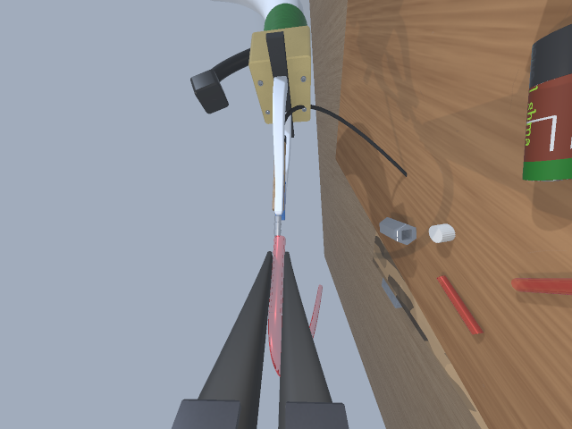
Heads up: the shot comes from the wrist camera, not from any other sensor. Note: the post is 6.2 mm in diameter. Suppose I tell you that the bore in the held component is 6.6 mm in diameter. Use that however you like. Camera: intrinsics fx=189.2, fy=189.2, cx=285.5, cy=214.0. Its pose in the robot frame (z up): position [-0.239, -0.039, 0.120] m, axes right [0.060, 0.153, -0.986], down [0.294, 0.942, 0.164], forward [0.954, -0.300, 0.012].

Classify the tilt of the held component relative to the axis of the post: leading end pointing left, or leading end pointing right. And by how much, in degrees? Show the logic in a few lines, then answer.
Leading end at (279, 237)
50 mm back along its center line: (275, 307)
If it were straight, that would be at (277, 306)
The difference has a component of 2.1 px left
At about 1.44 px/mm, that's 2.1 / 1.44 = 1.5 mm
Its back end leans asin(1.5 / 50) = 2° that way, so its leading end points right
=> 2° right

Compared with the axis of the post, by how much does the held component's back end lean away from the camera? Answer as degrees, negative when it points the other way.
-10

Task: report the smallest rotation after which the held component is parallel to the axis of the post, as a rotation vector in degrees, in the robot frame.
[-1, 2, -10]

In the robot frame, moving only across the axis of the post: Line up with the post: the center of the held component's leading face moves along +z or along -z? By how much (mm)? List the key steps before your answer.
Move right ≈ -2.1 mm, along [0.10, 0.17, -0.98]
Move farther from the camera ≈ 0.1 mm, along [0.99, -0.02, 0.10]
z: -2.1 × -0.98 + 0.1 × 0.1 = 2.1 mm
=> 2.1 mm +z

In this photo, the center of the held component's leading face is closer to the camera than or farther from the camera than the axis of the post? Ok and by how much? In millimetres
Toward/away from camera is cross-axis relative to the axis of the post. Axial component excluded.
Hard to tell from this view: probably between 12.0 mm closer and 7.0 mm farther. I'd look again from closer, or from another side.
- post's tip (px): (277, 236)
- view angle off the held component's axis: 69°
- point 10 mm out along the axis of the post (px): (276, 248)
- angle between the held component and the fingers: 34°
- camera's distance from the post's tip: 15.2 cm
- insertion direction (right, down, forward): [0.02, -0.96, 0.29]
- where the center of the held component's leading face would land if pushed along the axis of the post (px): (280, 236)
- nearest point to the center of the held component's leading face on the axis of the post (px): (277, 237)
